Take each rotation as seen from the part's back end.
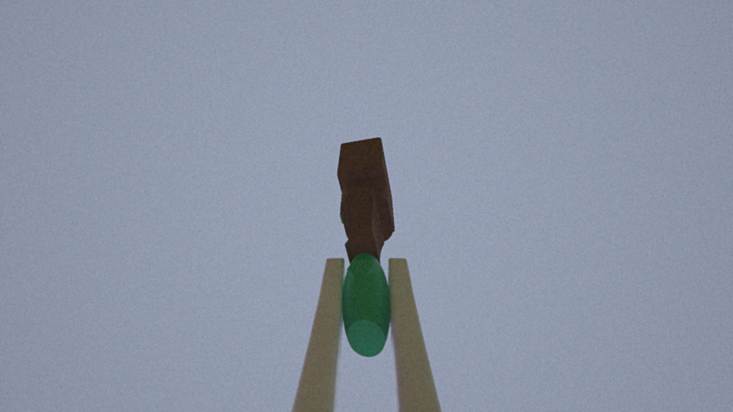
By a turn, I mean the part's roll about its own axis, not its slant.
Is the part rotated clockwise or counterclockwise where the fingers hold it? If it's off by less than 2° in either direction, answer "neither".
Counterclockwise

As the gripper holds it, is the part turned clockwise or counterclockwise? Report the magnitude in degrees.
11° counterclockwise
